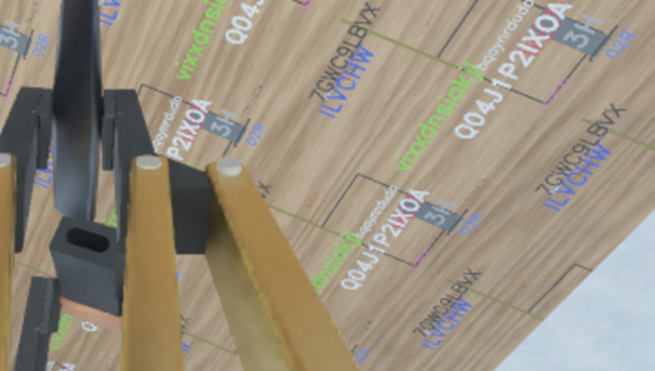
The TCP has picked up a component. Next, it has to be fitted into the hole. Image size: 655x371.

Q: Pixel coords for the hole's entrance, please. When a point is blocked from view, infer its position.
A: (87, 239)
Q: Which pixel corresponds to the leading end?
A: (74, 215)
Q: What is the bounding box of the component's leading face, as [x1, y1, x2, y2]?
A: [61, 208, 86, 223]
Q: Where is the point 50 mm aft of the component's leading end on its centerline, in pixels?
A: (77, 121)
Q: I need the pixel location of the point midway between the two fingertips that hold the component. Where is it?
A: (77, 113)
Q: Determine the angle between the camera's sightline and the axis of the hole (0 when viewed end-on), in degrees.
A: 27°
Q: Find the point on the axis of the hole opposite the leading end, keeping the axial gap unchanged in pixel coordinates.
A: (82, 215)
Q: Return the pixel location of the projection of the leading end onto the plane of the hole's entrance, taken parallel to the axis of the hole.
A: (79, 240)
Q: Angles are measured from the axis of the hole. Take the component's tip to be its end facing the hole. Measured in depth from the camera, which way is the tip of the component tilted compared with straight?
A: Away from the camera
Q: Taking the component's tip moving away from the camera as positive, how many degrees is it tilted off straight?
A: 4°
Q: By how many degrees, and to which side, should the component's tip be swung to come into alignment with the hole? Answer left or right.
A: 6 degrees, right
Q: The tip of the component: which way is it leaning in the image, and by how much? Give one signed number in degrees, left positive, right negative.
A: 6°
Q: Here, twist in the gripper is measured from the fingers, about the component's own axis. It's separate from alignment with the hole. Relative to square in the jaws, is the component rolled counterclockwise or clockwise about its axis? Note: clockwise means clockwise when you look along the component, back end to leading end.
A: Clockwise
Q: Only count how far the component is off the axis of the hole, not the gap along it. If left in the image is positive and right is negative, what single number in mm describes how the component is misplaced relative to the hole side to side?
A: +2.3 mm
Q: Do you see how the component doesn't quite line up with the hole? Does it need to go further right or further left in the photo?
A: It needs to go further right.
